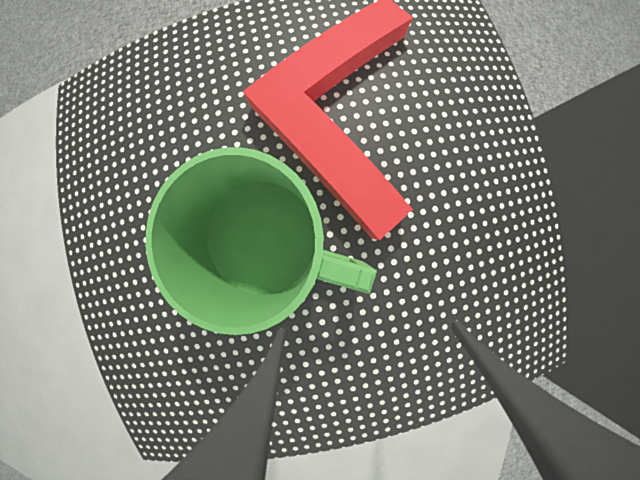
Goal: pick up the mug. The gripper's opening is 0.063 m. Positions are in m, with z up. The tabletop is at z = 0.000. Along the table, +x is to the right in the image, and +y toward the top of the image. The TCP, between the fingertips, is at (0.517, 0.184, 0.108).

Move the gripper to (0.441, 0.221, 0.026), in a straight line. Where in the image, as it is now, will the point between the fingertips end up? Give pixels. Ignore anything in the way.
(228, 229)

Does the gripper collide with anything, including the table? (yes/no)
yes
